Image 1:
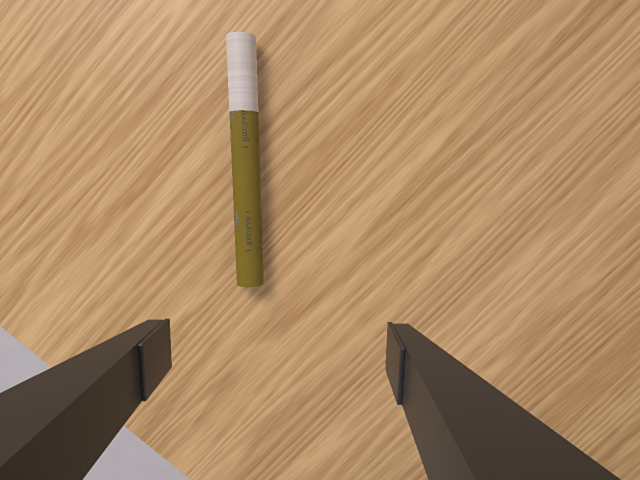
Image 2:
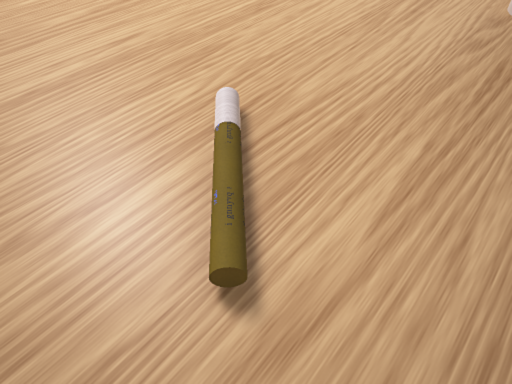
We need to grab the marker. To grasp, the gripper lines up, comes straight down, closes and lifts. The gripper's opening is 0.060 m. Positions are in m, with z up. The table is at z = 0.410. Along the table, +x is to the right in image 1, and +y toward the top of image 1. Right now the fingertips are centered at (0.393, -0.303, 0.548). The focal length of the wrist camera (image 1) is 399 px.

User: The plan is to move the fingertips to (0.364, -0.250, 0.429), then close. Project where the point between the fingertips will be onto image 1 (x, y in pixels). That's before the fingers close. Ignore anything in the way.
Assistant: (245, 162)

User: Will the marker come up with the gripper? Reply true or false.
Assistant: false
